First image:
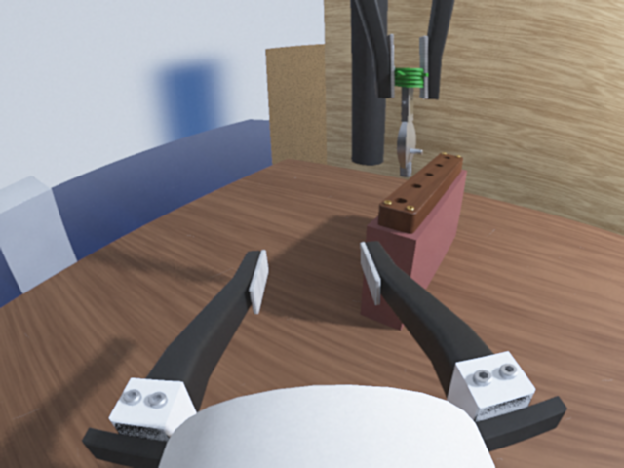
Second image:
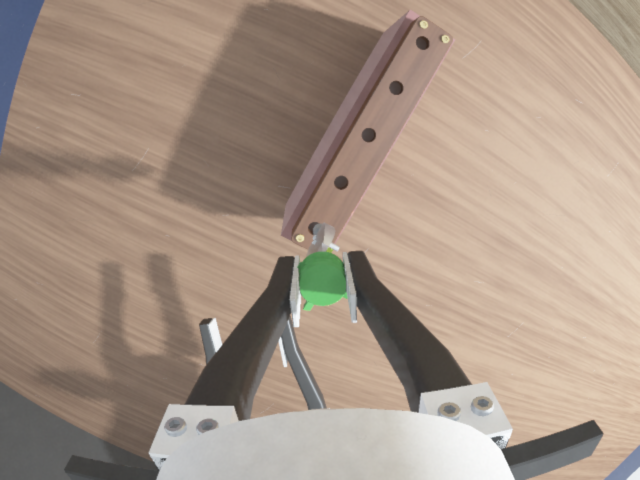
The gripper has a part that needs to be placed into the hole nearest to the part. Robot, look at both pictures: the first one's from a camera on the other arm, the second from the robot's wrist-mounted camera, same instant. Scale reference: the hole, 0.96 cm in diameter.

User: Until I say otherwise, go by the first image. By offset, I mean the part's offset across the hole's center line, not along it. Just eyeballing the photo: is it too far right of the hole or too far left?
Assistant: It's too far right.

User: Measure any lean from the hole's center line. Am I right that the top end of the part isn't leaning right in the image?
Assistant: Yes

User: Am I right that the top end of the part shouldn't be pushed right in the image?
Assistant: No

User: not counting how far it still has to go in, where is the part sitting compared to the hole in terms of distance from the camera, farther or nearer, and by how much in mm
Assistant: farther, 6 mm

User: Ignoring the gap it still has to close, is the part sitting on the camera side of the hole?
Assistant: No

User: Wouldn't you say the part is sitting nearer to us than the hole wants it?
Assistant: No
